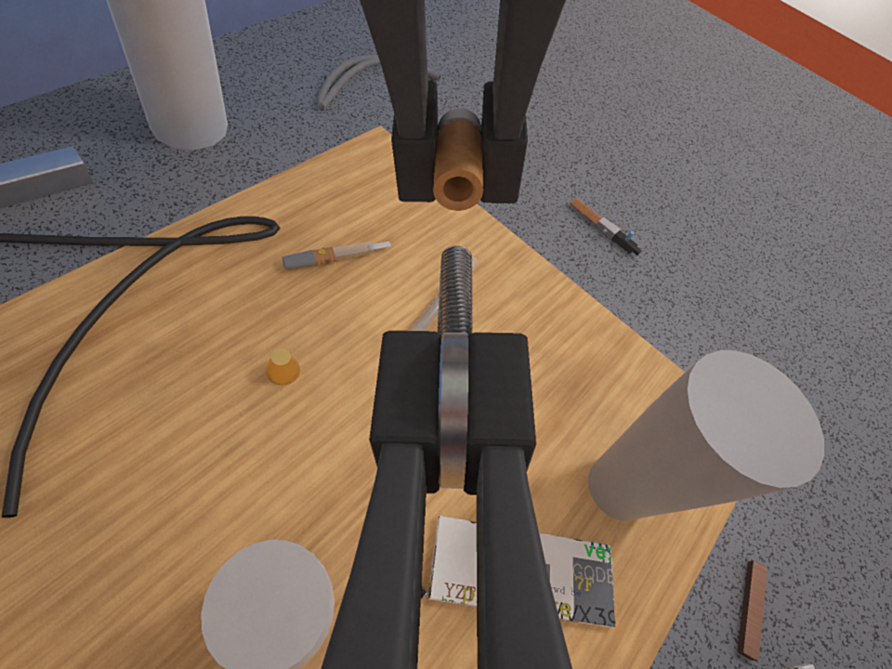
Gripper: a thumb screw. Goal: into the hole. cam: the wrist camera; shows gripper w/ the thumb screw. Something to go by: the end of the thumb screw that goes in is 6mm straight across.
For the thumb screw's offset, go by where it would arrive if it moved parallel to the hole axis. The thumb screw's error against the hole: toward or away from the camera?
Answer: Away
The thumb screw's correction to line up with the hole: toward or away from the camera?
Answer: Toward
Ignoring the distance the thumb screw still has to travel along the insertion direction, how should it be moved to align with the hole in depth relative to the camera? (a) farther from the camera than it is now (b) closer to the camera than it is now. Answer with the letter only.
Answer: b
